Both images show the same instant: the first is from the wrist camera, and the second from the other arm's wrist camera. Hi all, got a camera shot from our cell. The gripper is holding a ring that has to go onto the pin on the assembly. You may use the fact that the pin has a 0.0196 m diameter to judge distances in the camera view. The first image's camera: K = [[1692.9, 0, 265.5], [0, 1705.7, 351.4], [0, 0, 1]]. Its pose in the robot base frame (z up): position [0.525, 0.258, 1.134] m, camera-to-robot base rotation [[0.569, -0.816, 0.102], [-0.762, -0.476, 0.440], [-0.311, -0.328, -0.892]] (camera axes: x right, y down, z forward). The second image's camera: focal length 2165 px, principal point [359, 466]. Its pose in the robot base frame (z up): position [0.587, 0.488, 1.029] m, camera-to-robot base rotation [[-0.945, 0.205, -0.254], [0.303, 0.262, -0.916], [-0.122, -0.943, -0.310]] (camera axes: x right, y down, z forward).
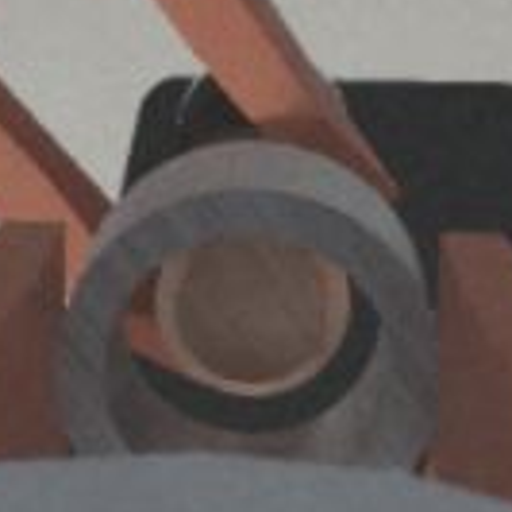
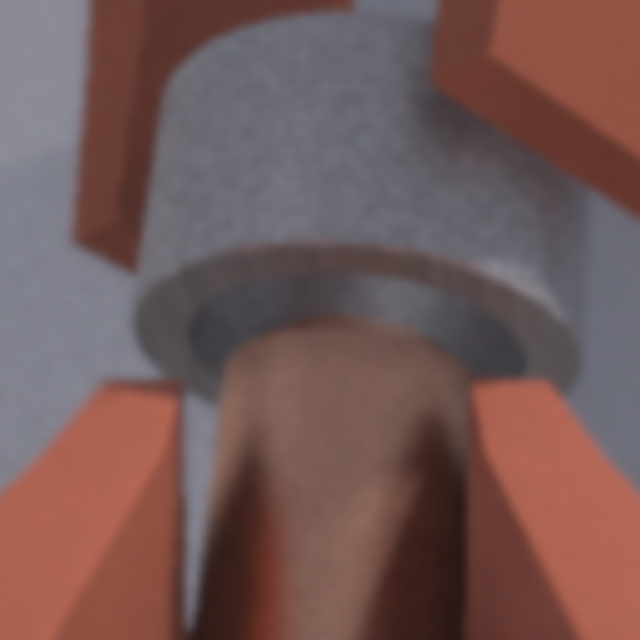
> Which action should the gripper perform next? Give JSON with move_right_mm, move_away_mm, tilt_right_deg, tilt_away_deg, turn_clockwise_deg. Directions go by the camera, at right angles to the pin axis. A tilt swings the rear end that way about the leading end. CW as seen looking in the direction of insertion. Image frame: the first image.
{"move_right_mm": 0.0, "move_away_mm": 0.0, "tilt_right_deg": 0, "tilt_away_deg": 0, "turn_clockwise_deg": 0}
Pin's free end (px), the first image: [252, 310]
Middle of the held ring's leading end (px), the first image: [252, 312]
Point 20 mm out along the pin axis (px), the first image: [248, 379]
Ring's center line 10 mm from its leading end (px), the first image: [250, 345]
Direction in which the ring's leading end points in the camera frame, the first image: [0.01, -0.33, 0.94]
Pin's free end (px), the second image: [355, 362]
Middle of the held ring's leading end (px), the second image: [356, 353]
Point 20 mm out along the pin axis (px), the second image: [378, 134]
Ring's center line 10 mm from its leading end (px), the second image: [367, 237]
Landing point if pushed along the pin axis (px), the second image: [355, 362]
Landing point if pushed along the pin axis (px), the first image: [252, 310]
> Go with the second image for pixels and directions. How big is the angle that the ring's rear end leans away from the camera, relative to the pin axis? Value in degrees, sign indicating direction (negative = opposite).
0
